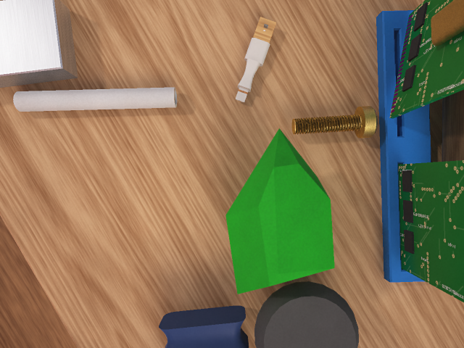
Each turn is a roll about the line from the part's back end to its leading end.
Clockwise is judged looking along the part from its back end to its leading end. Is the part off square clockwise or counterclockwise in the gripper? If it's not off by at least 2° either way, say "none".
Clockwise
